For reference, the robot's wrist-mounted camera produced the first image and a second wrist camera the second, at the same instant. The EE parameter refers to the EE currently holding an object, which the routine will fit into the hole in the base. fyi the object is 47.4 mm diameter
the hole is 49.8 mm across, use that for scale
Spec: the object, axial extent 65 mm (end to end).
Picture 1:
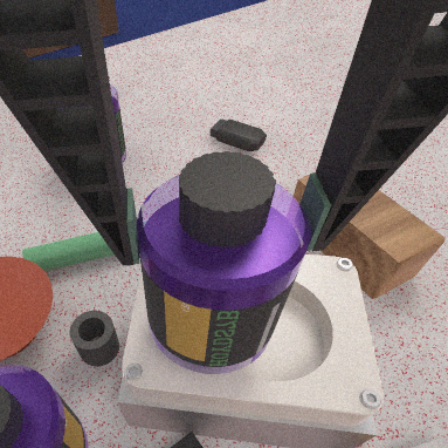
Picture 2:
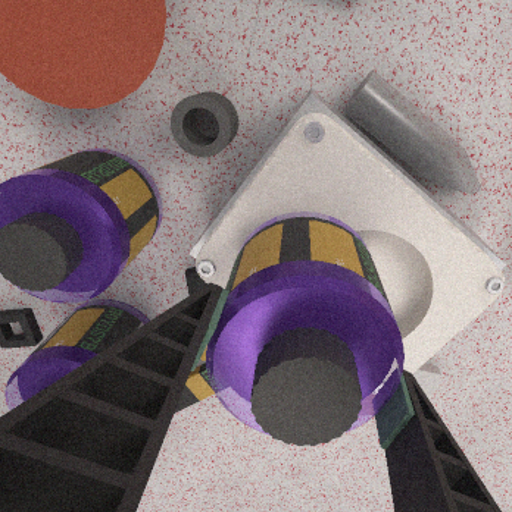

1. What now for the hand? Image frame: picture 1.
Move the object 23 mm right and 10 mm farther from the camera. Then slide it straight in.
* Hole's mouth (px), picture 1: [268, 322]
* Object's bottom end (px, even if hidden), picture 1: [209, 318]
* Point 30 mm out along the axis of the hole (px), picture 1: [284, 278]
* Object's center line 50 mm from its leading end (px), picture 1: [221, 224]
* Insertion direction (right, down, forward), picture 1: [0.06, 0.59, 0.81]
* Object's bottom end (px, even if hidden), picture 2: [304, 276]
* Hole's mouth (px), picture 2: [365, 294]
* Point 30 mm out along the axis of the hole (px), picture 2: [375, 338]
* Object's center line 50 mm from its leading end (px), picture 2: [305, 362]
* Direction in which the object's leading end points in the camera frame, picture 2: [-0.04, -0.41, 0.91]
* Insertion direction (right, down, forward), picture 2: [-0.01, -0.43, 0.90]
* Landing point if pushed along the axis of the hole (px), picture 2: [304, 267]
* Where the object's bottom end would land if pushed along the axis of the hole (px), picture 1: [208, 328]
